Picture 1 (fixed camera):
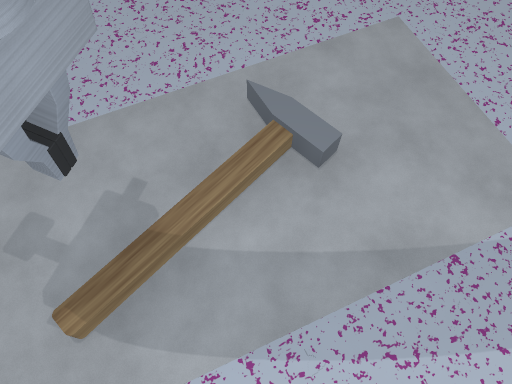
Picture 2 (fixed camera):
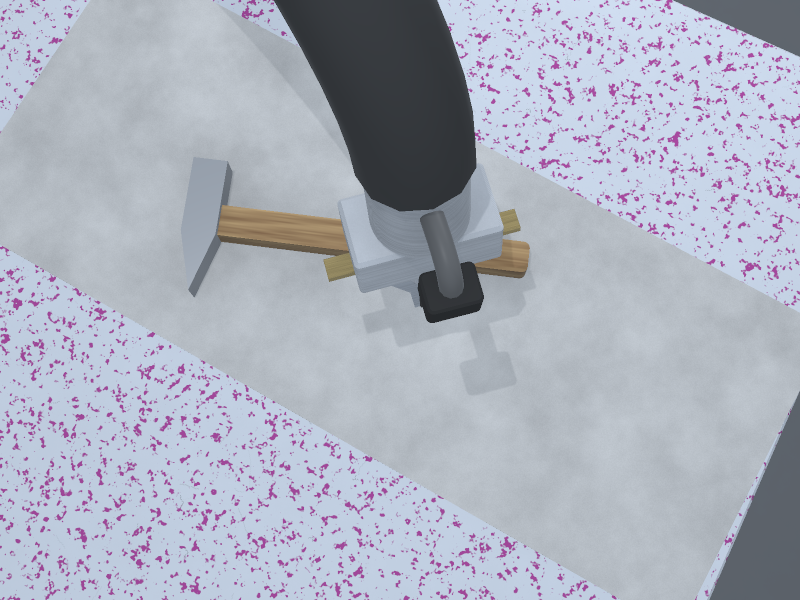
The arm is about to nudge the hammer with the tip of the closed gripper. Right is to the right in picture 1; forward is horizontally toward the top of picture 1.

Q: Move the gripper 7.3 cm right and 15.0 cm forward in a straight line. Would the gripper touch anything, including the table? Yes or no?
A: No
